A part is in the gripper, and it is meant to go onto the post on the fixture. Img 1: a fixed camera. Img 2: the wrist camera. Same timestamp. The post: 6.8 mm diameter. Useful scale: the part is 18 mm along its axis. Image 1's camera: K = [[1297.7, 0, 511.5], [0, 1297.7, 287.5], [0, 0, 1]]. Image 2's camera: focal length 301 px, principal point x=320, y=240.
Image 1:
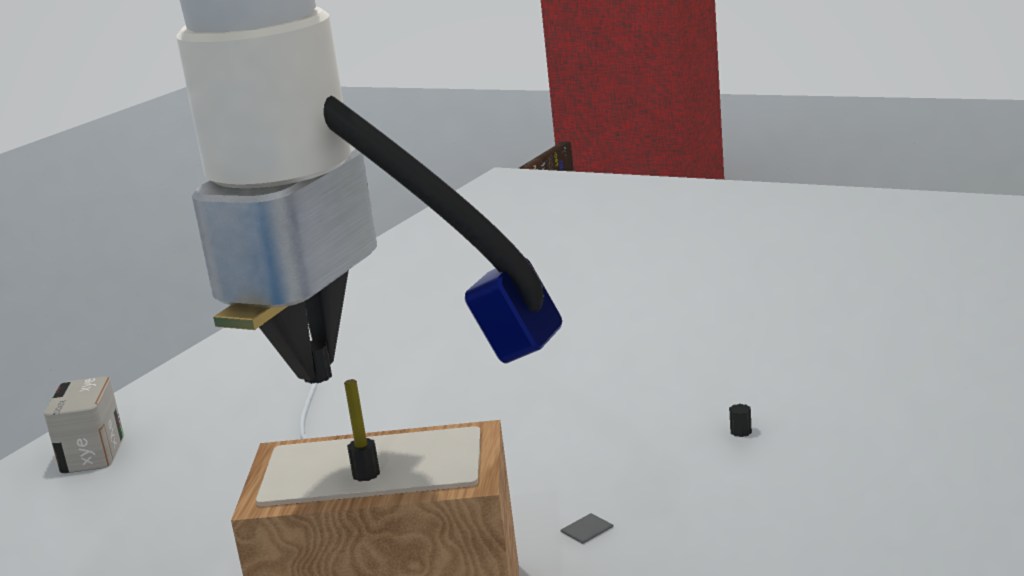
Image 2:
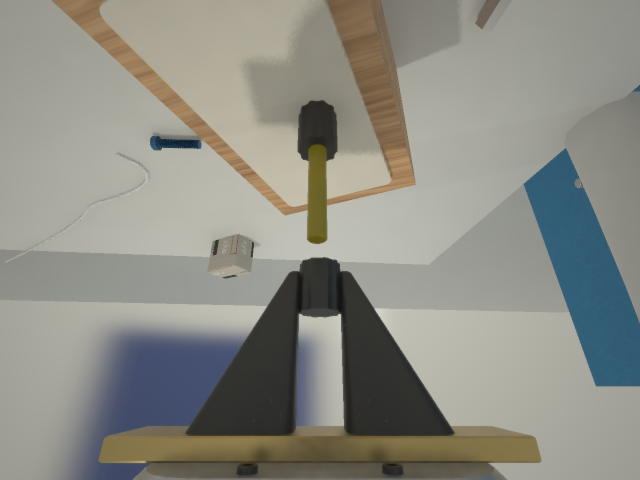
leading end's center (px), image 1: x=318, y=377
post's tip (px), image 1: x=350, y=381
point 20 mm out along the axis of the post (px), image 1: x=344, y=347
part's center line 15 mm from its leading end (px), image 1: x=313, y=351
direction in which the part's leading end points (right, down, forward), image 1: [0.11, 0.92, 0.36]
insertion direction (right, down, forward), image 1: [0.11, 0.92, 0.36]
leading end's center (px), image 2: x=319, y=264
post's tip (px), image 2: x=317, y=240
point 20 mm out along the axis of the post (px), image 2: x=316, y=300
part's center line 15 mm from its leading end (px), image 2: x=319, y=303
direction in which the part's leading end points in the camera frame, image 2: [0.00, -0.90, 0.43]
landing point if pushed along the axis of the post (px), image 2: x=319, y=261
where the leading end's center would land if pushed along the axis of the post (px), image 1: x=318, y=379
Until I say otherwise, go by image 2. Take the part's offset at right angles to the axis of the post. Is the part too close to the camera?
No.
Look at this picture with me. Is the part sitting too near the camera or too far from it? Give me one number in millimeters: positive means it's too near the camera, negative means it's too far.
-19.3 mm
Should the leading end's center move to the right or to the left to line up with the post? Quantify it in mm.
left, 1.0 mm
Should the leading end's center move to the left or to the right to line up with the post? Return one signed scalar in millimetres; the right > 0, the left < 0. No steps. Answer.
-1.0
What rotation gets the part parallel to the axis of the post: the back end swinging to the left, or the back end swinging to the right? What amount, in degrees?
0°
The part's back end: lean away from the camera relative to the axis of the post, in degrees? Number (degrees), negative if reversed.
0
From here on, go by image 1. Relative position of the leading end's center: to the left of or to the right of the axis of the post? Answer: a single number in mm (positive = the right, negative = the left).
-16.3
